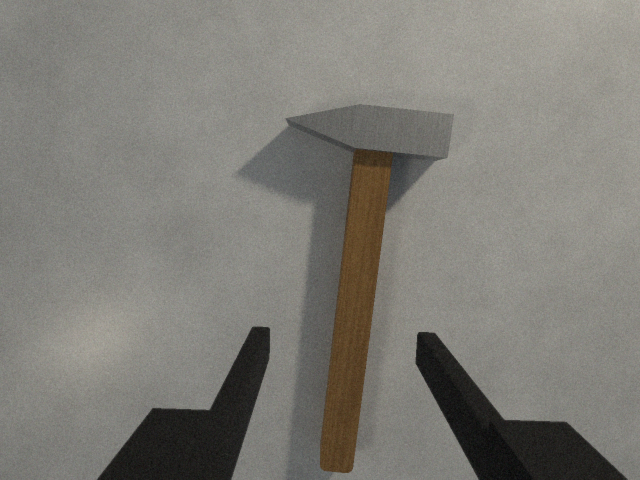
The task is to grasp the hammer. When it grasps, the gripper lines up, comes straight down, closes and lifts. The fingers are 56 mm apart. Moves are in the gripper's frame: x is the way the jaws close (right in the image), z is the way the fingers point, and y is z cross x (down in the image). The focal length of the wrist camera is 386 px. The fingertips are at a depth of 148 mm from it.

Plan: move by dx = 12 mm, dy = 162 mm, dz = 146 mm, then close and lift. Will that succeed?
No.
